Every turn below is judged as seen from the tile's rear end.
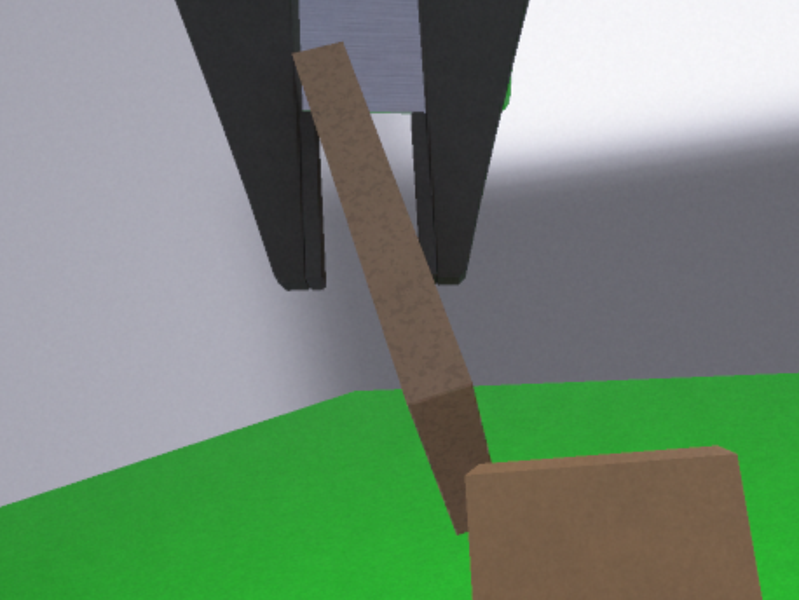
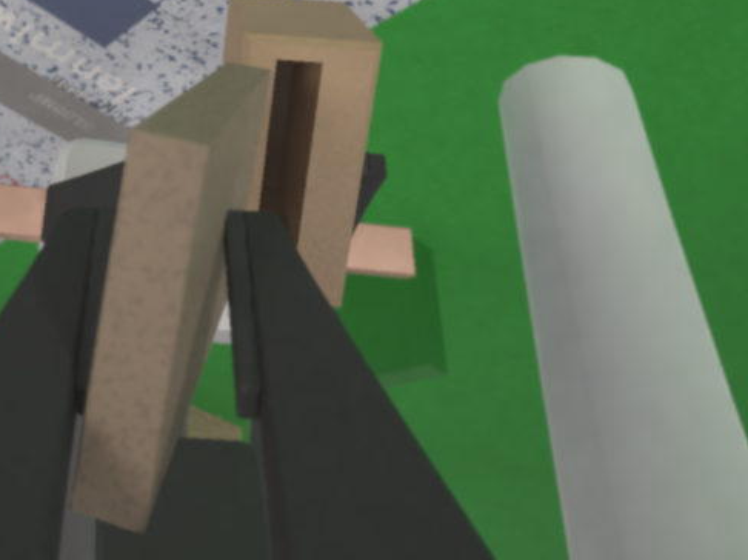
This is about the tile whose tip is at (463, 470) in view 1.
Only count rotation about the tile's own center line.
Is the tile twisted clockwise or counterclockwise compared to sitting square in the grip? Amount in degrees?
Clockwise, 8.6°
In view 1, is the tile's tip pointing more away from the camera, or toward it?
Toward
